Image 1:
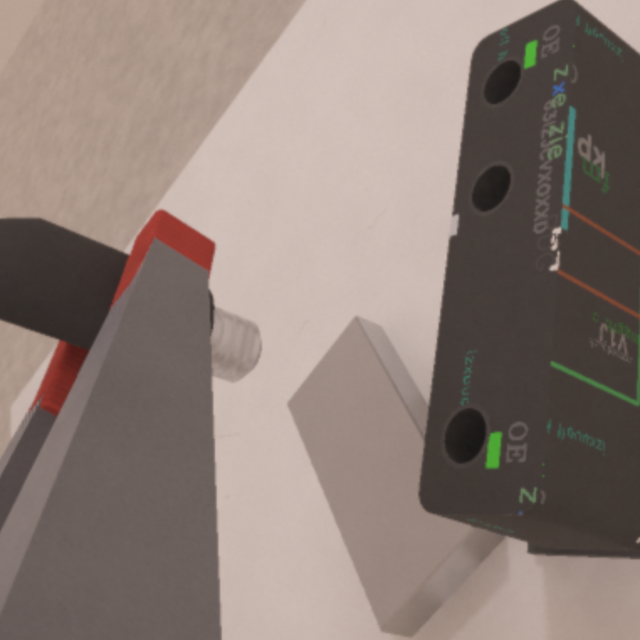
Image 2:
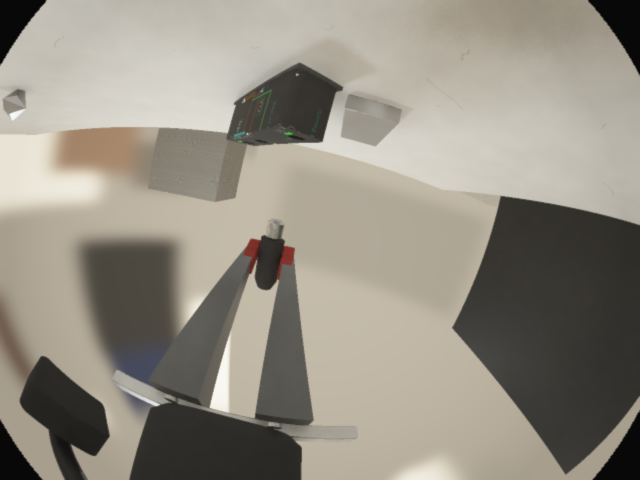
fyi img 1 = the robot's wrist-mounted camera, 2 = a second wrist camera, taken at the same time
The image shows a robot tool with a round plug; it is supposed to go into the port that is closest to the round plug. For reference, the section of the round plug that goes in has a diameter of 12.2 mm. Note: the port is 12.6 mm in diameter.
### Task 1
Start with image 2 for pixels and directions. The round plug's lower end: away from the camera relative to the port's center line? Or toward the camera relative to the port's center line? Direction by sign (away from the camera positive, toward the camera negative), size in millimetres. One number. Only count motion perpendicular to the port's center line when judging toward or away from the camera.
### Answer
0.1
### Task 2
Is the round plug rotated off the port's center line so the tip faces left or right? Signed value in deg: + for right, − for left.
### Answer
0
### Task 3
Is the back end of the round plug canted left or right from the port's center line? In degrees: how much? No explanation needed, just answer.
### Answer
0°
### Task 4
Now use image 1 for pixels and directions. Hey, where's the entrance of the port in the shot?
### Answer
(465, 435)
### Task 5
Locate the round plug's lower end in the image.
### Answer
(248, 354)
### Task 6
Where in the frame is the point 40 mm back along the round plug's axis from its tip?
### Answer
(54, 281)
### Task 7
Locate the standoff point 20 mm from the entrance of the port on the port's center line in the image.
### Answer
(401, 411)
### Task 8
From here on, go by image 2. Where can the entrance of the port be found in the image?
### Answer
(296, 137)
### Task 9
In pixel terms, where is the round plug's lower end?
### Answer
(277, 220)
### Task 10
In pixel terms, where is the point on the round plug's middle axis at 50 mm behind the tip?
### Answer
(264, 282)
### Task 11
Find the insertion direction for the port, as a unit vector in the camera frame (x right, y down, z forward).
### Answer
[0.24, -0.94, -0.23]
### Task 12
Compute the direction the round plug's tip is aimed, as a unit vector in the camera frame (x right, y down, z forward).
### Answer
[0.24, -0.94, -0.23]
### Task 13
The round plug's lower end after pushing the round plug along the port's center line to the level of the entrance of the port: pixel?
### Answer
(296, 137)
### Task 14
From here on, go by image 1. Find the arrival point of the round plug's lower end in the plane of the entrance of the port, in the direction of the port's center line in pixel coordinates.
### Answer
(465, 435)
